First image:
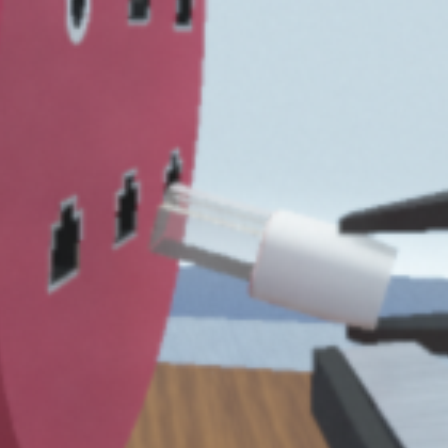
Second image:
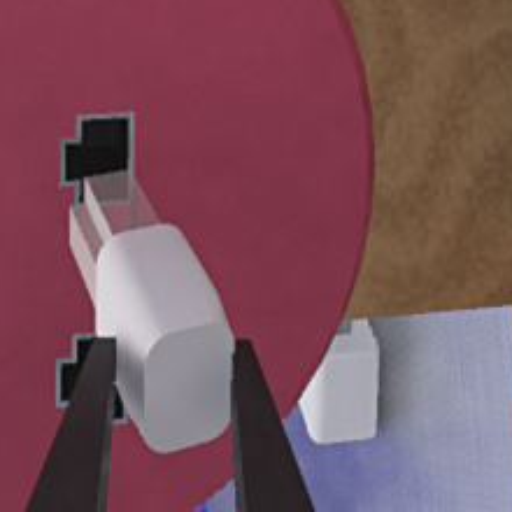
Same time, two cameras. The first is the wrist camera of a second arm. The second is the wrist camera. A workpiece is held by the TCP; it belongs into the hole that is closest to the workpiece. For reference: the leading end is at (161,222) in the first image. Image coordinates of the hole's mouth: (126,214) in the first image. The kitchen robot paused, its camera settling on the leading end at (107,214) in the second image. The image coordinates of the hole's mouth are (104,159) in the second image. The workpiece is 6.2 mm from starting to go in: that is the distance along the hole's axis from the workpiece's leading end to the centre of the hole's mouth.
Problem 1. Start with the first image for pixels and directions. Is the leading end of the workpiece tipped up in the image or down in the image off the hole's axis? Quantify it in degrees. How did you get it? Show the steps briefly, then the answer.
Leading end at (161,222)
30 mm back along its center line: (367,282)
If it were straight, that would be at (375,243)
The difference has a component of 40.4 px down in the image
At about 7.25 px/mm, that's 40.4 / 7.25 = 5.6 mm
Its rear end leans asin(5.6 / 30) = 11° that way, so its leading end points up in the image
Answer: Up, 11°
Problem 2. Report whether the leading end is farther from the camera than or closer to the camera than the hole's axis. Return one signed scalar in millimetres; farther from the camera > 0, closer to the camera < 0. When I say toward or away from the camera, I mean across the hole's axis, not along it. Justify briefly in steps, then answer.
The first image: leading end at (161,222), hole at (126,214)
The second image: leading end at (107,214), hole at (104,159)
Let g be the gap along the axis, d the offset away from the first image's camera, and s the offset downward in the first image
s ≈ 0.7 mm
In the first image it looks 5.0 mm out along the axis: 0.97 g + 0.23 d = 5.0
In the second image it looks 6.7 mm out along the axis: 0.48 g - 0.83 d + 0.29 s = 6.7
Solving: g = 6.2 mm, d = -4.3 mm
Answer: -4.3
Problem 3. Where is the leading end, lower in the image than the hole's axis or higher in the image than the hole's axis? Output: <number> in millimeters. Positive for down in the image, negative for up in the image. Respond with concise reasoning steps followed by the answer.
Leading end at (161,222), hole at (126,214)
Gap along the axis ≈ 6.2 mm
Pushed straight in, it lands at (119,218)
Its miss has a component of 4.7 px down in the image
Scale that way ≈ 6.81 px/mm
Offset = 4.7 / 6.81 = 0.7 mm
Answer: +0.7
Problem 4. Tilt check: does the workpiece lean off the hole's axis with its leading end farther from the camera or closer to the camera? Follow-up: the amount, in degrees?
Closer, 2°
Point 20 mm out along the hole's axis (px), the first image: (261,227)
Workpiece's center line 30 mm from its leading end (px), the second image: (181,368)
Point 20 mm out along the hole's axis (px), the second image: (117,246)
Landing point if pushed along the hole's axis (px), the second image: (103,189)
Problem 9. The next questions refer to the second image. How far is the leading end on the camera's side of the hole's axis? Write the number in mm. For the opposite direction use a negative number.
-4.2
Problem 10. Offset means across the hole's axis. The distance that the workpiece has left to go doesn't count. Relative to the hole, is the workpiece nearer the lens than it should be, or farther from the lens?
Farther
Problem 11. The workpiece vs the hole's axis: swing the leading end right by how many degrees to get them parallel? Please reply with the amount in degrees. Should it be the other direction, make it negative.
+11
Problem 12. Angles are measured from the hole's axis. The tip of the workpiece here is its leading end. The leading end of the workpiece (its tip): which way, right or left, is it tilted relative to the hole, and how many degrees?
Left, 11°
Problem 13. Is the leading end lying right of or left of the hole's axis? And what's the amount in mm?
Left, 0.7 mm
